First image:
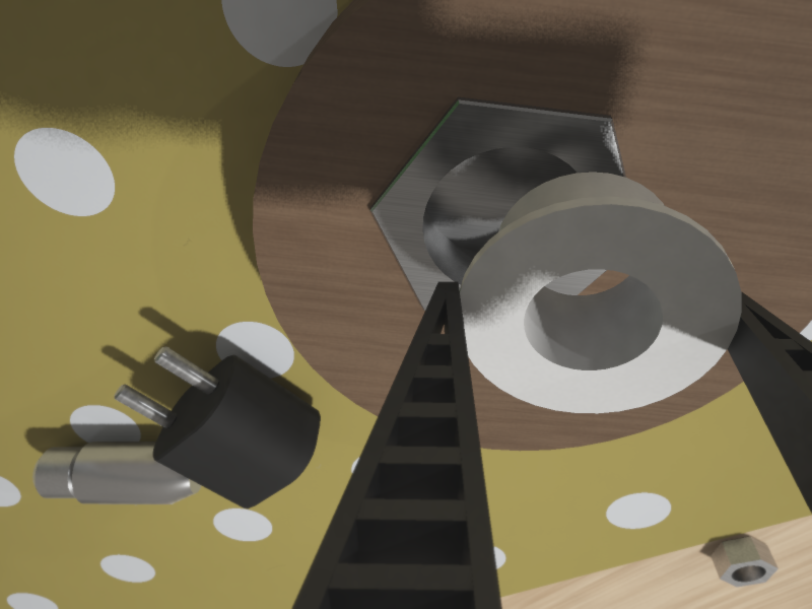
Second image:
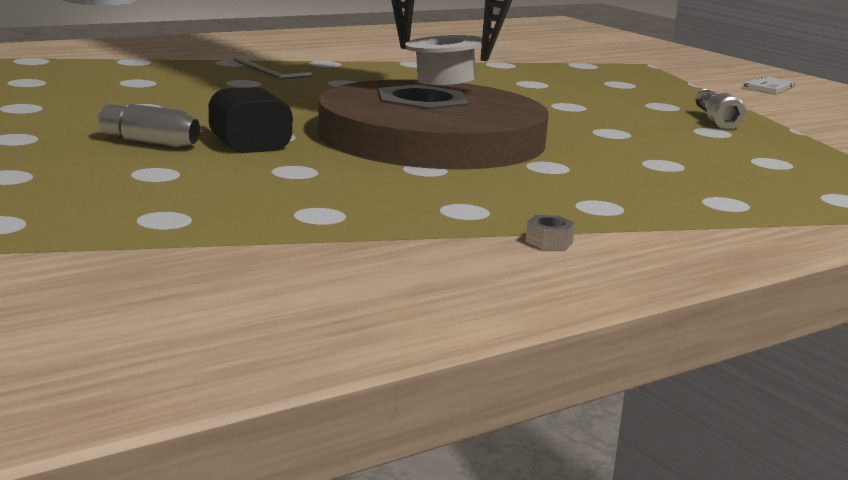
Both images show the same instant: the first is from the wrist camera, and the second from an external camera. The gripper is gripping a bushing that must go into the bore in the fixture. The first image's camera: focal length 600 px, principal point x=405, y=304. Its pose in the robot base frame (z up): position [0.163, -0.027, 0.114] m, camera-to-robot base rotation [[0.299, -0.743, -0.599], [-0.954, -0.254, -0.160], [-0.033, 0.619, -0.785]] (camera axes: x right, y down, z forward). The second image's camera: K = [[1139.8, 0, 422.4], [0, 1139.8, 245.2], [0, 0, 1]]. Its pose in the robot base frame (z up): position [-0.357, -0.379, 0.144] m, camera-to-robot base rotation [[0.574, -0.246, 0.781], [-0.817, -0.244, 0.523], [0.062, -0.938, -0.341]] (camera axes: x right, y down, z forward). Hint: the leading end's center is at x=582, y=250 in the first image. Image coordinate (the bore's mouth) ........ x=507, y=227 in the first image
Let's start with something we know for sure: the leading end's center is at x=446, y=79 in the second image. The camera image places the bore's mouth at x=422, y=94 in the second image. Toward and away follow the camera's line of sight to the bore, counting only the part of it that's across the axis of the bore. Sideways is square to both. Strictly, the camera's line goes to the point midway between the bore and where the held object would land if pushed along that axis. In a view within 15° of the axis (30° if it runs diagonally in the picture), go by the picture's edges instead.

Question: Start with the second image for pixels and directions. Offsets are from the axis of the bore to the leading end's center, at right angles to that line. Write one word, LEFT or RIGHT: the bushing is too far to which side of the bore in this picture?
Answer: RIGHT

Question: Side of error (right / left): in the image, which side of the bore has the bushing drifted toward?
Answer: Right
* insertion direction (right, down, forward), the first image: [0.03, -0.62, 0.78]
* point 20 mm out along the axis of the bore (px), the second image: x=425, y=55
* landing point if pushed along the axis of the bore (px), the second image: x=445, y=97
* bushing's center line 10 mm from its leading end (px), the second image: x=445, y=59
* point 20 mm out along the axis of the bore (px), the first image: x=519, y=292

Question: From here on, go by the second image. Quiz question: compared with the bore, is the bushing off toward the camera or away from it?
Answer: Toward it

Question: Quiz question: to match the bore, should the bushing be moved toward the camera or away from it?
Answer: Away from it
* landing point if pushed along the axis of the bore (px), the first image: x=572, y=222
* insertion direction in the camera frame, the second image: [-0.06, 0.94, 0.34]

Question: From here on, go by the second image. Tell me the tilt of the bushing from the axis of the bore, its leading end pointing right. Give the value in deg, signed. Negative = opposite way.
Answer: 7

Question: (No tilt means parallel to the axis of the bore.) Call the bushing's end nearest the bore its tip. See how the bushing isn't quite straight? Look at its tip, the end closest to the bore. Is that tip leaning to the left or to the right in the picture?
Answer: Right
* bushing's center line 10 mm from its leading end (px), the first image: x=586, y=286
